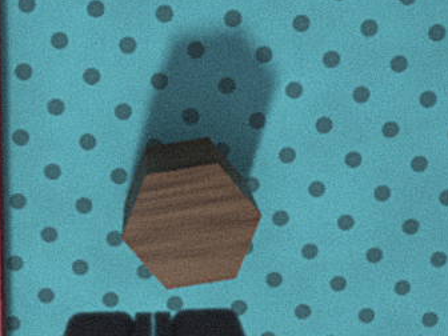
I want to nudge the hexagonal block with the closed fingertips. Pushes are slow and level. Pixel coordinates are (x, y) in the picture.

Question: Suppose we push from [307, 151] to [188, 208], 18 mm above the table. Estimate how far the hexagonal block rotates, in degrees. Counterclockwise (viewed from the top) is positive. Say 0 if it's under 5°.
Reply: 0
